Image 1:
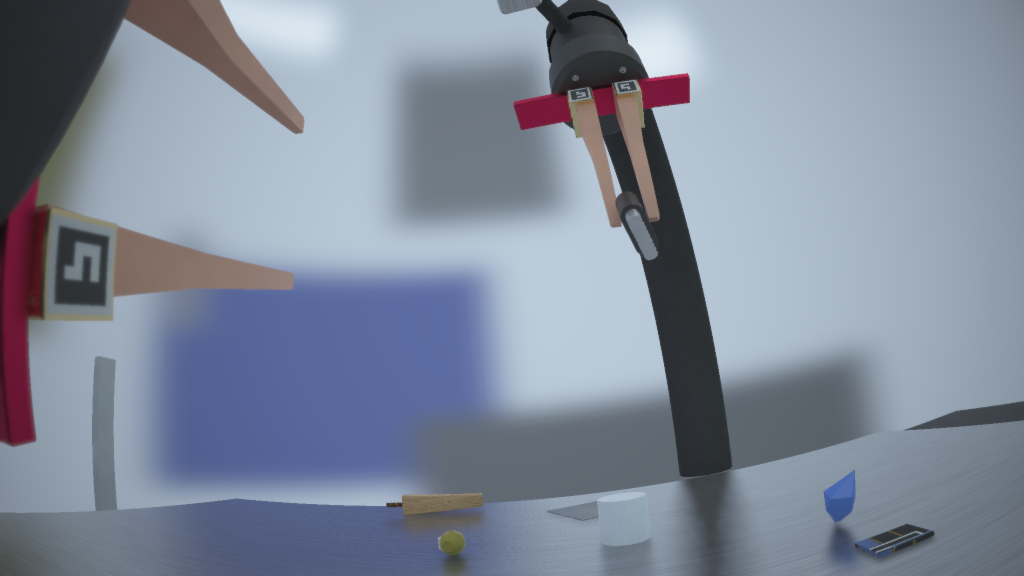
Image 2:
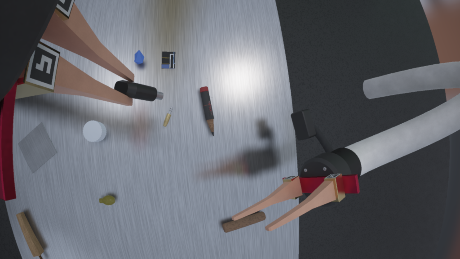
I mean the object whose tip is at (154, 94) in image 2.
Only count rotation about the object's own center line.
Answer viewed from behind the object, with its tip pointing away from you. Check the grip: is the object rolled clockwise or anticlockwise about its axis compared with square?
Clockwise
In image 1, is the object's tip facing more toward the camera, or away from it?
Toward
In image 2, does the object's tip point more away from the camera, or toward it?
Away
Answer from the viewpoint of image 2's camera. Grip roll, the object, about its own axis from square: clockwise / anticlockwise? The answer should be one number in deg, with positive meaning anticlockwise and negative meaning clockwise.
-18
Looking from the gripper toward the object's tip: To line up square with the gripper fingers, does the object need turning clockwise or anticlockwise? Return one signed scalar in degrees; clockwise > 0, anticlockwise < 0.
-18
